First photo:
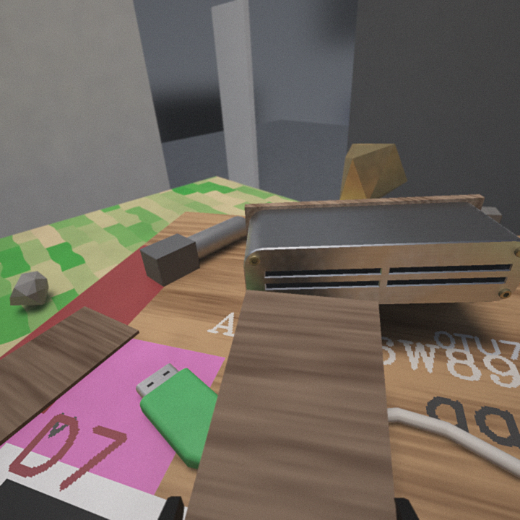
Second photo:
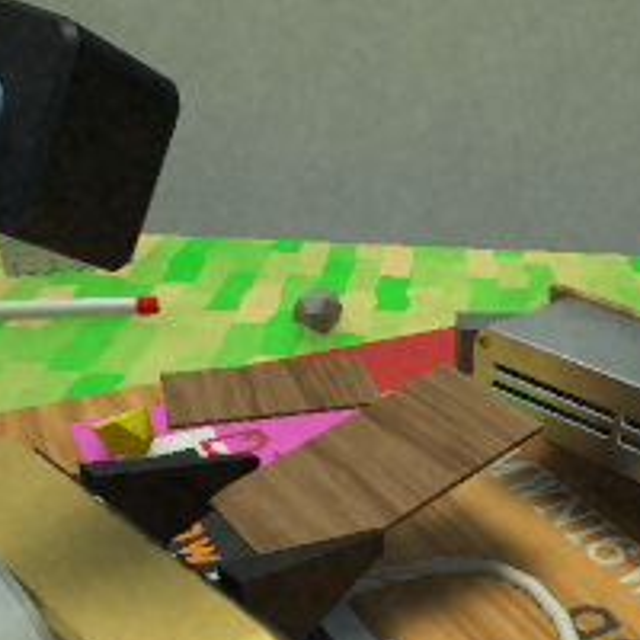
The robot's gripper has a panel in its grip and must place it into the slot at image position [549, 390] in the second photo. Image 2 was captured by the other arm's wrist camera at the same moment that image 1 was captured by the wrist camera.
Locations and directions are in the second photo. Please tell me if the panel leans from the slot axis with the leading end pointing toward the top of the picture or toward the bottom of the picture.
Up
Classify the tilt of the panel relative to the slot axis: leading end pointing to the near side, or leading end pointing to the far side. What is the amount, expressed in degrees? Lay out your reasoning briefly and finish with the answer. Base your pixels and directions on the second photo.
Leading end at (492, 394)
50 mm back along its center line: (369, 468)
If it were straight, that would be at (380, 444)
The difference has a component of 26.7 px to the far side
At about 1.88 px/mm, that's 26.7 / 1.88 = 14.2 mm
Its rear end leans asin(14.2 / 50) = 16° that way, so its leading end points to the near side
Answer: 16° to the near side
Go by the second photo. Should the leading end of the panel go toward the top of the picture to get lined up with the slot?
No
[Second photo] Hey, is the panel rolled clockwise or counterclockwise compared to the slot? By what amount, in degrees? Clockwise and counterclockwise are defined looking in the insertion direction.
0°
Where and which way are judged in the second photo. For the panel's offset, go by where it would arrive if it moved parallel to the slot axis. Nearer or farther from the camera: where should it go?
nearer
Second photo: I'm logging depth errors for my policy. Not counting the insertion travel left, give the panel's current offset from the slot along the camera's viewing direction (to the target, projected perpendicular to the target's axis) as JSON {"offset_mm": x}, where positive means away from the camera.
{"offset_mm": 4.7}
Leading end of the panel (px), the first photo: (309, 296)
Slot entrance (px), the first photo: (322, 273)
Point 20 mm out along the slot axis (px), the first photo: (328, 299)
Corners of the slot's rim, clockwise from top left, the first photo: (265, 272), (381, 268), (380, 273), (265, 277)
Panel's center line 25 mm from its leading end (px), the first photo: (304, 352)
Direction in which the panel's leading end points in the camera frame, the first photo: [0.18, -0.71, 0.68]
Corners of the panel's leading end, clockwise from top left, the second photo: (444, 361), (543, 424), (544, 429), (445, 367)
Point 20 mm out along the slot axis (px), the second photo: (512, 408)
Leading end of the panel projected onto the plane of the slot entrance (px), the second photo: (532, 375)
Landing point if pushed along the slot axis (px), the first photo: (305, 268)
